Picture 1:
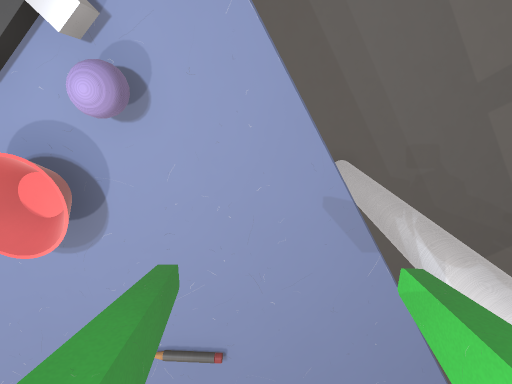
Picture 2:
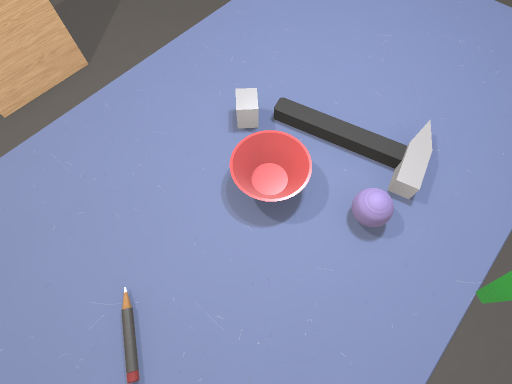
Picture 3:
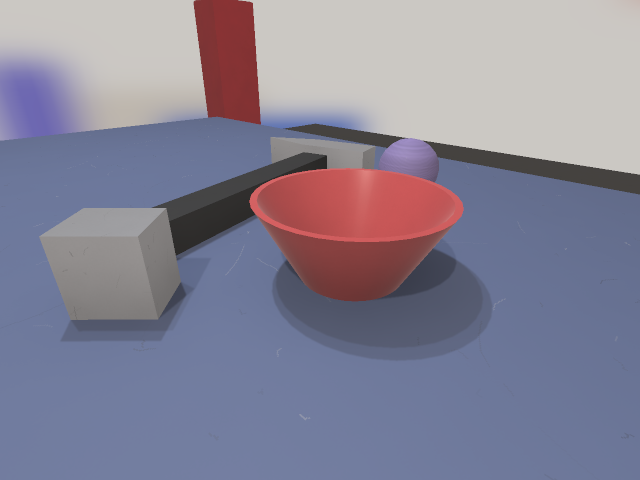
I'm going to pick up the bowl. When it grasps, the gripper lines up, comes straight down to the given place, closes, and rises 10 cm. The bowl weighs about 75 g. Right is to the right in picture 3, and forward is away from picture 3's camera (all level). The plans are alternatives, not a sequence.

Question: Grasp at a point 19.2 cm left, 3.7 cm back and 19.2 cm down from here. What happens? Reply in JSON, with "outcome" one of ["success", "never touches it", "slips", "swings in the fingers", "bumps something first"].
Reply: {"outcome": "bumps something first"}

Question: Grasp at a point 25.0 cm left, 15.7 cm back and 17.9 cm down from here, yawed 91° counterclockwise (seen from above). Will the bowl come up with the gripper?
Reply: No.
